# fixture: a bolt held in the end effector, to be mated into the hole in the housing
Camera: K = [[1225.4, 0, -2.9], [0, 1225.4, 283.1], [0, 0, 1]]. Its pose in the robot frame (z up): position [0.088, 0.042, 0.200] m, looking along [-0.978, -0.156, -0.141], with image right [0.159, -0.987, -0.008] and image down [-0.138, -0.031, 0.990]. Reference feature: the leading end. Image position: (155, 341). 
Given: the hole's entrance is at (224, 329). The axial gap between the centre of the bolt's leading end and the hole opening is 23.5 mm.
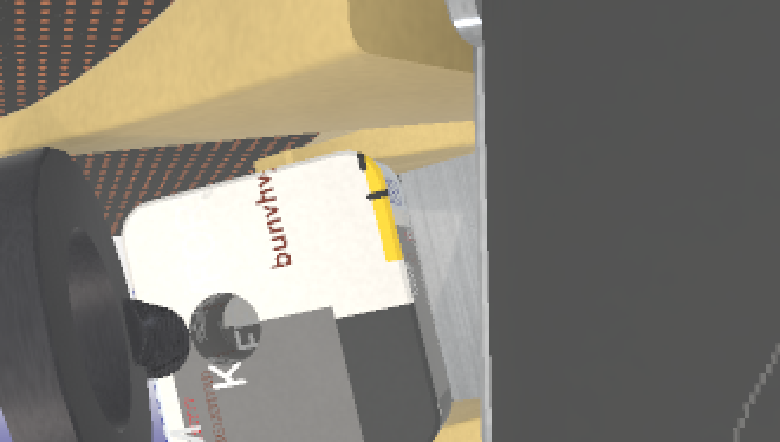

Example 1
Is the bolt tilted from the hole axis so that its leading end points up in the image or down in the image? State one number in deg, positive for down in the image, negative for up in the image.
5.1
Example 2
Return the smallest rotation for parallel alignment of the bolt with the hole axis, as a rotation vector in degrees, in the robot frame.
[2, -4, 6]
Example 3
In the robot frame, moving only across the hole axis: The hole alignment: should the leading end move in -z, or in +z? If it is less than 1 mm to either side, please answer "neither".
neither
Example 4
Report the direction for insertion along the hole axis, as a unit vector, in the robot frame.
[-0.82, -0.55, -0.16]
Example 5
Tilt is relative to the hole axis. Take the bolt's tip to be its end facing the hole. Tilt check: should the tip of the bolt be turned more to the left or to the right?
right
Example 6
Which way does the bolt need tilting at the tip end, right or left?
Right
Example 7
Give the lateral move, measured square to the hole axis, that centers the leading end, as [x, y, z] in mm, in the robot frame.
[1.0, -1.5, 0.1]
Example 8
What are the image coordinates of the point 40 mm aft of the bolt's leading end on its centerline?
(53, 333)
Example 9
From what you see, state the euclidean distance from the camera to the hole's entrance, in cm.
15.4 cm
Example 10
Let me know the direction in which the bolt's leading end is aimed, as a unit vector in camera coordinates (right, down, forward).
[0.31, 0.06, 0.95]
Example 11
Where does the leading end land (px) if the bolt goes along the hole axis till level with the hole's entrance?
(210, 328)
